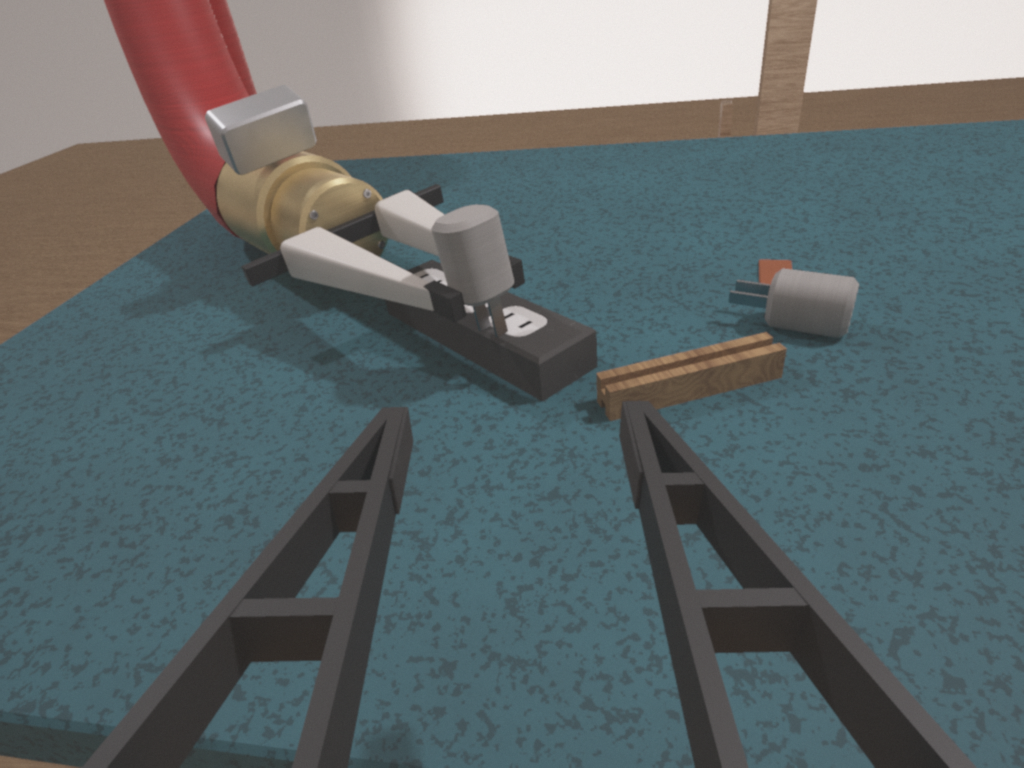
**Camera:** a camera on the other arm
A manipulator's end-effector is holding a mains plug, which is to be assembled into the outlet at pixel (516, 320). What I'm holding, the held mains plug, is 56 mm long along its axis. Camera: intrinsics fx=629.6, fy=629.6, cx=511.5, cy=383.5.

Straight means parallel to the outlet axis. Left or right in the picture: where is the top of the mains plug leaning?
Left
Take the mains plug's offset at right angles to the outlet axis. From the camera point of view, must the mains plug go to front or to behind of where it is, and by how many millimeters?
To behind, 14 mm
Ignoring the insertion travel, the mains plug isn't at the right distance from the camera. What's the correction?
Move it farther from the camera.
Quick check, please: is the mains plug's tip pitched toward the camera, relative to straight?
Yes
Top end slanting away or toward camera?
away
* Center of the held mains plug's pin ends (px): (493, 331)
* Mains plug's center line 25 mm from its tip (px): (480, 281)
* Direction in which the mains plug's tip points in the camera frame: [0.22, 0.84, 0.50]
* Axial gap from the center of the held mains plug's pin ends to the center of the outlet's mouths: 3 mm
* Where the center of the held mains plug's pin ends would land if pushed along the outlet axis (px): (494, 337)
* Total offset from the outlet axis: 18 mm
